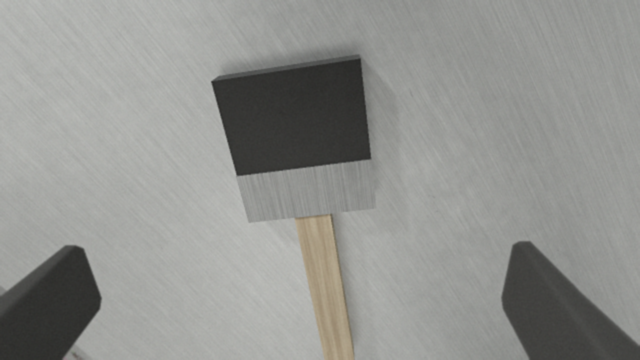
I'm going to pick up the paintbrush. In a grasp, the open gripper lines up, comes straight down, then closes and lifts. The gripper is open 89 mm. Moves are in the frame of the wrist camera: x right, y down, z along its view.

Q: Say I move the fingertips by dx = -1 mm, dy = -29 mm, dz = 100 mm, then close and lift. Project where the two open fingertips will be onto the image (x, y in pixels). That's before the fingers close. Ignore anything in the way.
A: (212, 162) and (401, 158)

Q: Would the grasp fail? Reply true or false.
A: false

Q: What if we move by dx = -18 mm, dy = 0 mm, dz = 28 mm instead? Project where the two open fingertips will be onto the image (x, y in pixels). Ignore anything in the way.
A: (87, 251) and (395, 248)

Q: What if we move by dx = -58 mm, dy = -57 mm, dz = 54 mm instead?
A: (18, 79) and (265, 72)
